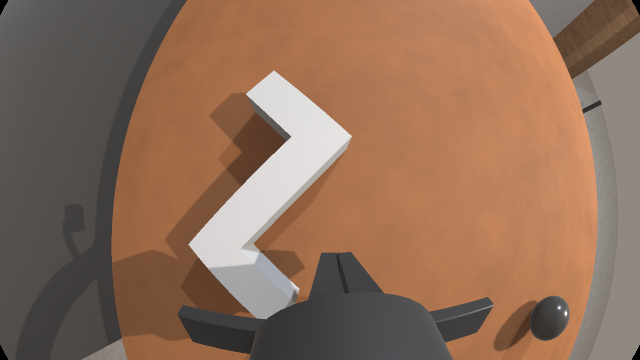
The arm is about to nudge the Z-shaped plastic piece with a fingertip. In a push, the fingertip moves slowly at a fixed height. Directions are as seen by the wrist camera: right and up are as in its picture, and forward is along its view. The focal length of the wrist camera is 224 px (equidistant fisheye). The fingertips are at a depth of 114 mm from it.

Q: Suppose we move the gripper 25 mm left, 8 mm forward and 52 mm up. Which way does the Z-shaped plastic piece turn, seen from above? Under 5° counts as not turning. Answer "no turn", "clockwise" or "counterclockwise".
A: counterclockwise
